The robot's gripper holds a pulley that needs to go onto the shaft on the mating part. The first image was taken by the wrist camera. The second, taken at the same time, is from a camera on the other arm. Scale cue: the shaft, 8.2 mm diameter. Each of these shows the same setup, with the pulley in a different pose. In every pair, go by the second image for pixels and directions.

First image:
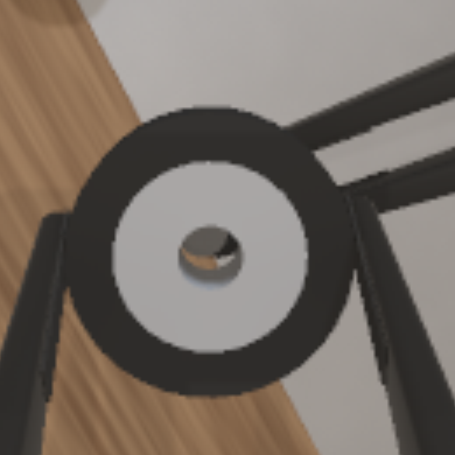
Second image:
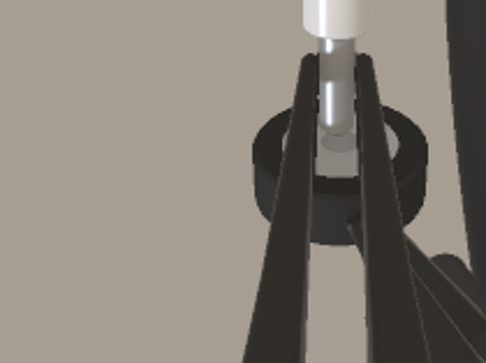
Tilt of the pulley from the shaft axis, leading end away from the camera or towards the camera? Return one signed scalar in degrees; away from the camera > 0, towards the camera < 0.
0
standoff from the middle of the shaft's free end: 0.0025 m

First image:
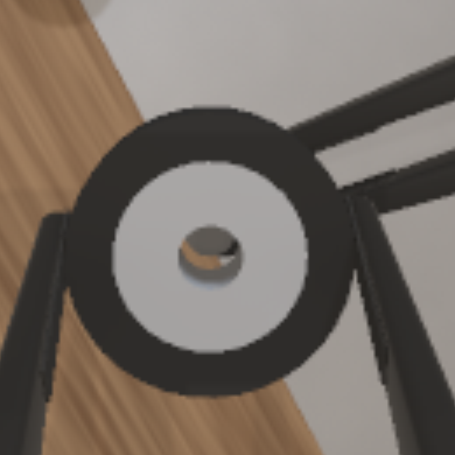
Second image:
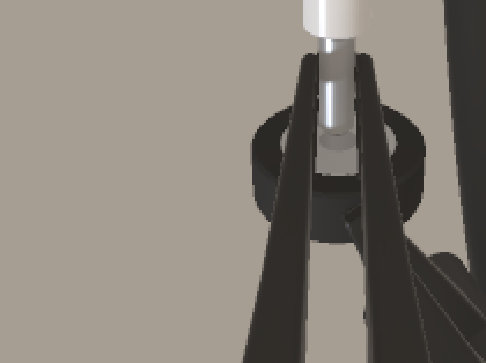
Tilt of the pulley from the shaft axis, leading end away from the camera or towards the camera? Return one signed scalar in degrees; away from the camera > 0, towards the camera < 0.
0
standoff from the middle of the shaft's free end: 0.0029 m

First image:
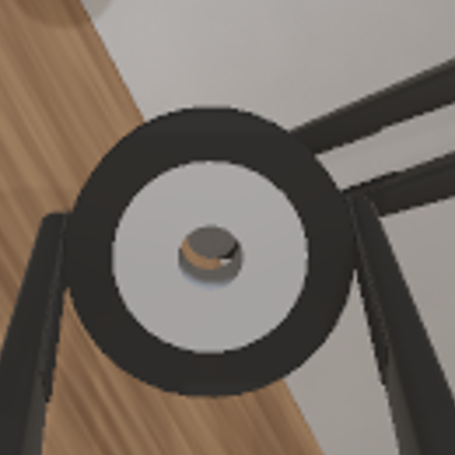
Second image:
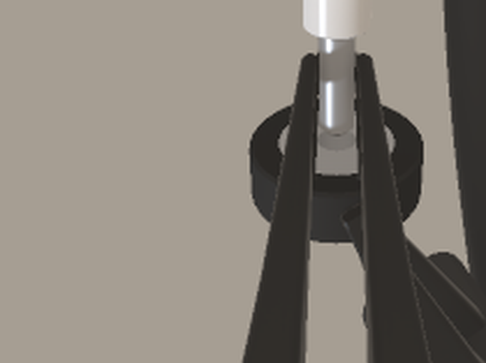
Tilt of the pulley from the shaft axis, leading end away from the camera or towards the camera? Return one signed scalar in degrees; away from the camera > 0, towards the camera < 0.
0
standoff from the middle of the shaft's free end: 0.0029 m
